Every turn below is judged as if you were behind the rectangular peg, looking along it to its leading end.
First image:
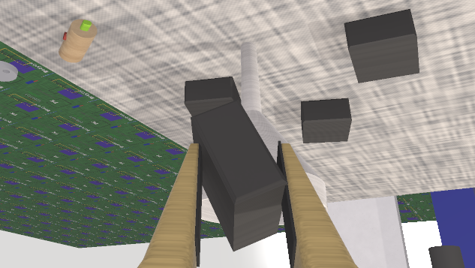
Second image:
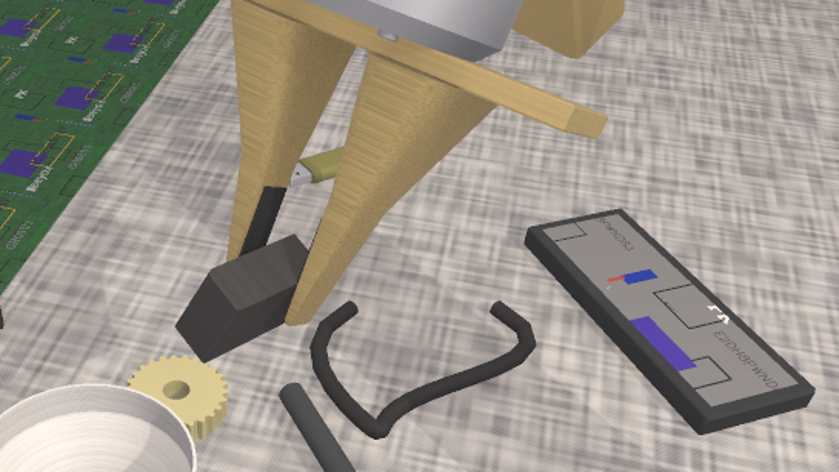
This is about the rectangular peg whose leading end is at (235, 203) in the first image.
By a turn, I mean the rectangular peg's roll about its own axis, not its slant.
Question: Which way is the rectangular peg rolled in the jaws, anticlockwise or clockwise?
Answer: anticlockwise
